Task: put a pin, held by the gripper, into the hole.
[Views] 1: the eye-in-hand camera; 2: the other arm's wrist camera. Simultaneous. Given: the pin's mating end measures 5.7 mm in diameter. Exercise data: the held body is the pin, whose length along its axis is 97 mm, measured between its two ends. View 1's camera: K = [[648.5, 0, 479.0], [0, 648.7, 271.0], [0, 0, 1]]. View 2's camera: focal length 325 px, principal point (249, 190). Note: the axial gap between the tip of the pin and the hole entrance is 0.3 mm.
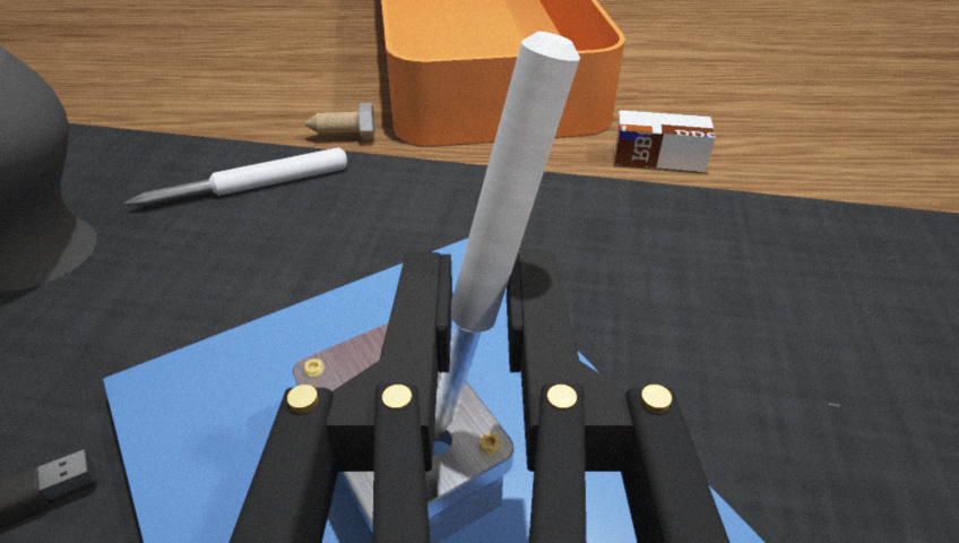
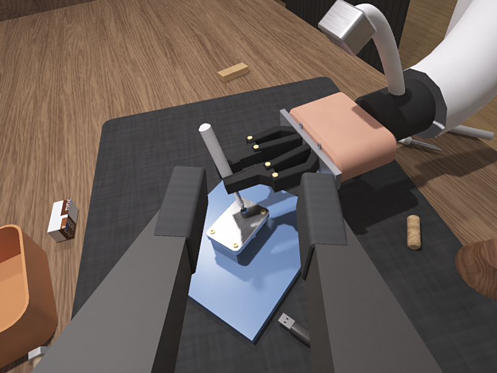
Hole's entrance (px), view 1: (436, 440)
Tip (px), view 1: (436, 438)
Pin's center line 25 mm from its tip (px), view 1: (458, 361)
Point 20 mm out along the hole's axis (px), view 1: (432, 388)
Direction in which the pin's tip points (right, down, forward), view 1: [-0.24, 0.82, 0.52]
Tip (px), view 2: (244, 210)
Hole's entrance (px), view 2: (244, 210)
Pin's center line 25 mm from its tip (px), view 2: (235, 191)
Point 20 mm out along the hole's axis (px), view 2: (242, 197)
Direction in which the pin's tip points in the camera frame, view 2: [0.33, 0.74, 0.59]
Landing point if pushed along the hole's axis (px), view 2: (244, 210)
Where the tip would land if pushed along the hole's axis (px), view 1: (436, 439)
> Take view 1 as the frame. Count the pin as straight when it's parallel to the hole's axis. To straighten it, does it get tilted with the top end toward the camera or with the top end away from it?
Top toward
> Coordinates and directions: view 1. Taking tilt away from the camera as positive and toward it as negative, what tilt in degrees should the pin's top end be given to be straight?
-8°
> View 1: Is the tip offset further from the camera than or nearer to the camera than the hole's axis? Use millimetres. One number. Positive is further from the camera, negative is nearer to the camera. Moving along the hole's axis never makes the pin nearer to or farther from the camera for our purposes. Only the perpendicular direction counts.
0.2
